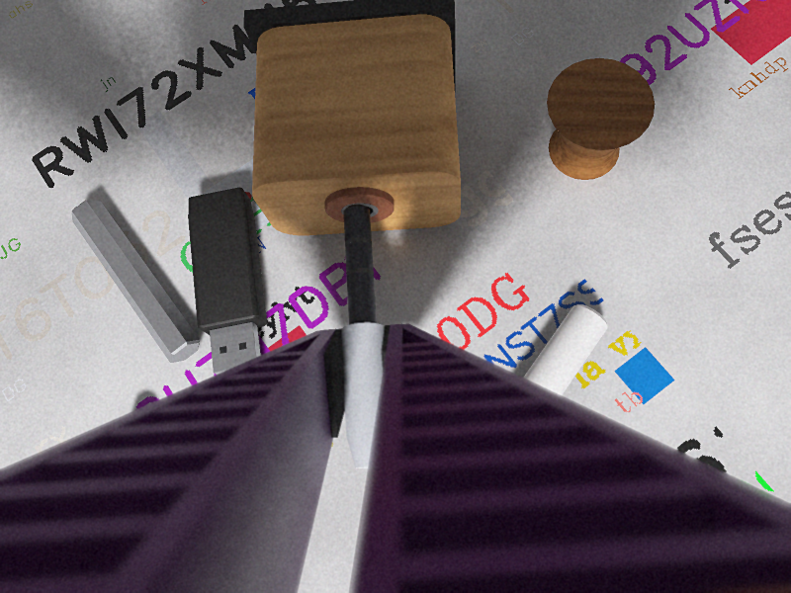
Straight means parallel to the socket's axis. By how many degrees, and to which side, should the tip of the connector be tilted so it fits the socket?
2° to the right
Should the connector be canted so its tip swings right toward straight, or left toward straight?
Right
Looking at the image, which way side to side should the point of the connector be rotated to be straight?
Right
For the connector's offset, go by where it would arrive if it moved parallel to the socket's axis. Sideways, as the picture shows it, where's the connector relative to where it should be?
Too far left
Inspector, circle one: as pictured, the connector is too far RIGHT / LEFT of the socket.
Left
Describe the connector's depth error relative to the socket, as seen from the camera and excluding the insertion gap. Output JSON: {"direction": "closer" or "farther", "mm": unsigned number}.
{"direction": "closer", "mm": 9}
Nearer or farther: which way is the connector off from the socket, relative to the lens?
Nearer
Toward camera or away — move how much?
9 mm away from the camera.
